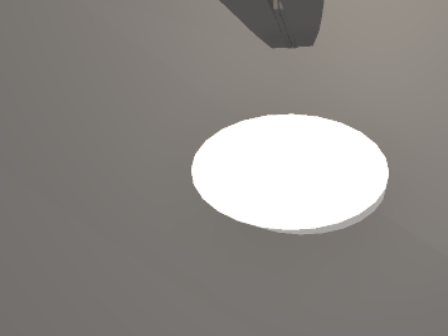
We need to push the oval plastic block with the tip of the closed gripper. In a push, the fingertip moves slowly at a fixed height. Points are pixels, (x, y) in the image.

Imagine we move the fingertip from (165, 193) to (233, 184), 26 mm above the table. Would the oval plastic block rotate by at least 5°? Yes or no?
No
